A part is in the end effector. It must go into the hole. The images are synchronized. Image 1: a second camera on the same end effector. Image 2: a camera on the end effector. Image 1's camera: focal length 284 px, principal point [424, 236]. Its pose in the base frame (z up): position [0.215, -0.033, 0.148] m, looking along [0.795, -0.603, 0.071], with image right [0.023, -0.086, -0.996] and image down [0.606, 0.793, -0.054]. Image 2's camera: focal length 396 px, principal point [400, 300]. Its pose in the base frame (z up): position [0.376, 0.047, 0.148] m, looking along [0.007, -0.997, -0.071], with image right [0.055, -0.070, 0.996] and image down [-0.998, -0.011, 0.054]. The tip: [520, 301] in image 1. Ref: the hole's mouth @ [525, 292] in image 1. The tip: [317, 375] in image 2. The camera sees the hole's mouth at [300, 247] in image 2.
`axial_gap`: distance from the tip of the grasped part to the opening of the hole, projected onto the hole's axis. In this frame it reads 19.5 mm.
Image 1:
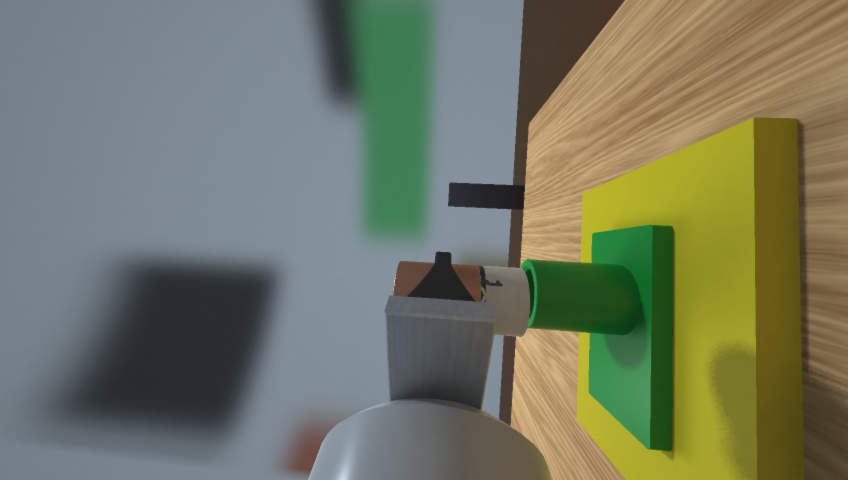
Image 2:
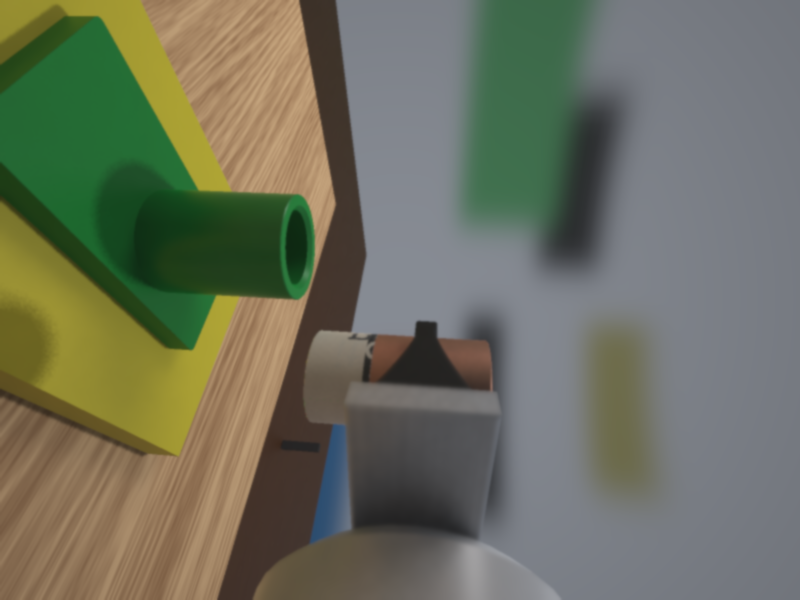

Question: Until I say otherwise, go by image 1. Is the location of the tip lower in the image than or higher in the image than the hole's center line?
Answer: Lower
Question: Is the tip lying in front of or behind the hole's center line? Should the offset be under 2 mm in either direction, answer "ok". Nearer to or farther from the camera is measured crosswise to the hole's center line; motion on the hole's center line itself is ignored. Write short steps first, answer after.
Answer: Image 1: tip at [520, 301], hole at [525, 292]
Image 2: tip at [317, 375], hole at [300, 247]
Let g be the gap along the axis, d the offset away from image 1's camera, and s the offset downward in image 1
s ≈ 5.2 mm
In image 1 it looks 2.5 mm out along the axis: 0.96 g + 0.27 d = 2.5
In image 2 it looks 46.3 mm across the axis (down is positive): -0.83 d - 0.56 s = 46.3
Solving: g = 19.3 mm, d = -59.3 mm
So: In front
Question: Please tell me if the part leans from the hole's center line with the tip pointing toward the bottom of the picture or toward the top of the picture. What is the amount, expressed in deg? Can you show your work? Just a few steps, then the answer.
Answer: Tip at [520, 301]
50 mm back along its center line: [419, 294]
If it were straight, that would be at [419, 294]
The difference has a component of 0.0 px toward the bottom of the picture
At about 2.02 px/mm, that's 0.0 / 2.02 = 0.0 mm
Its rear end leans asin(0.0 / 50) = 0° that way
So: 0°
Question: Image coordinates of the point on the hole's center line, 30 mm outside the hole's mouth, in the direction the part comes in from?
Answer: [482, 289]
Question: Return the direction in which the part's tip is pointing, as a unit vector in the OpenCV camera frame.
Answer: [1.00, 0.05, -0.07]
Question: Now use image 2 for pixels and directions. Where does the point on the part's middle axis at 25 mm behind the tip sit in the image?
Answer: [384, 380]
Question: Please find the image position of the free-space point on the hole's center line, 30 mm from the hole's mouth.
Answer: [366, 250]
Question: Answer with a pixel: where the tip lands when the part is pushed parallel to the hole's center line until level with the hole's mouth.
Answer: [265, 371]
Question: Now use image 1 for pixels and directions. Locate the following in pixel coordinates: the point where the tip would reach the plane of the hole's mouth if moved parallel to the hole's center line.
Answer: [561, 304]
